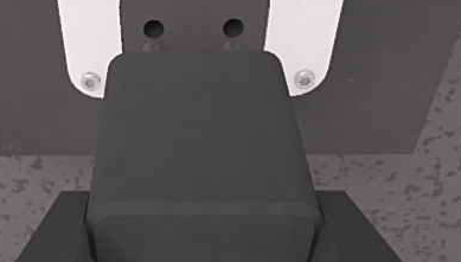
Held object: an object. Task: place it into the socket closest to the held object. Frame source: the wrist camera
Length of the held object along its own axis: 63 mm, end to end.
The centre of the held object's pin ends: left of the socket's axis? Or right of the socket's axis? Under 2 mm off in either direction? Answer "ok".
ok
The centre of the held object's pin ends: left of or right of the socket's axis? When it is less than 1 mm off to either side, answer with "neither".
neither
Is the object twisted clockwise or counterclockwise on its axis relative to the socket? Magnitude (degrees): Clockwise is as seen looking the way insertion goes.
0 degrees
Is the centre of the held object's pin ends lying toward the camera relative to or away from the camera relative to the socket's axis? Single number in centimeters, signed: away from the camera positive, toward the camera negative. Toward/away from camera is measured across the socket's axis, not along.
0.42
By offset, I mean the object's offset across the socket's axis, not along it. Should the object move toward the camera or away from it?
toward
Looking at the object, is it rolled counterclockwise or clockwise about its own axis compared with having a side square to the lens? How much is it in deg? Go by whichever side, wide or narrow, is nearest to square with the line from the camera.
clockwise, 4 degrees
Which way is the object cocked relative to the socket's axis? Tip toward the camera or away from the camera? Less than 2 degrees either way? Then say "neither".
neither
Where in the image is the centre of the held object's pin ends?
[191, 48]
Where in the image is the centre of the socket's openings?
[193, 28]
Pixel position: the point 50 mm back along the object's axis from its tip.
[199, 193]
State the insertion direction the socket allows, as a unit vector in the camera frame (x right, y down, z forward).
[0.03, -0.69, 0.72]
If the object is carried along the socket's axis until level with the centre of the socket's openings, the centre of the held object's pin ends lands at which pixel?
[191, 44]
